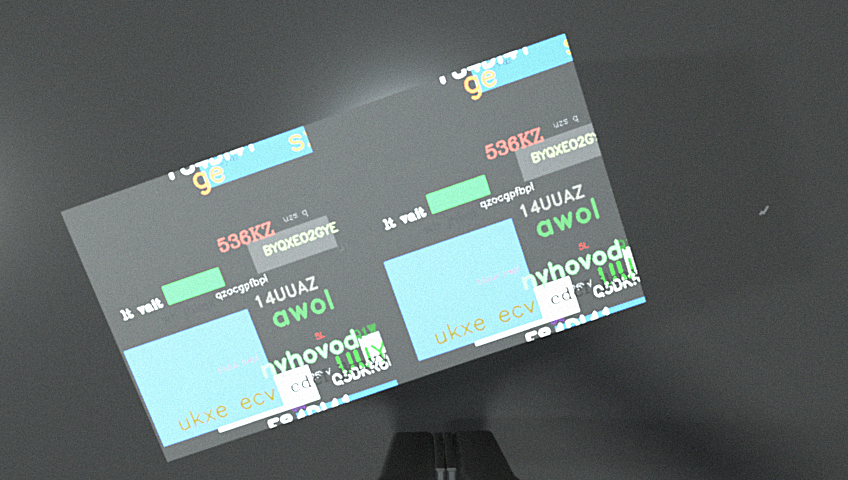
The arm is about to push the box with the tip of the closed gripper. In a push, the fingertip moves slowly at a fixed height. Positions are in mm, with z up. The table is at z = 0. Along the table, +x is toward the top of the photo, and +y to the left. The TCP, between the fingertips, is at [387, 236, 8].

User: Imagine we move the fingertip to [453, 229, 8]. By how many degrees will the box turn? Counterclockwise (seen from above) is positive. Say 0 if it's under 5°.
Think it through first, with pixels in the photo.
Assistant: The push goes from [442, 453] to [479, 160].
In the photo, it goes mostly up.
The center of mass is at [364, 247]. Projected to the push's height, it's at [367, 243].
The push's line passes right of the center of mass.
Pushing up, right of the center of mass, turns it counterclockwise.
Answer: 37
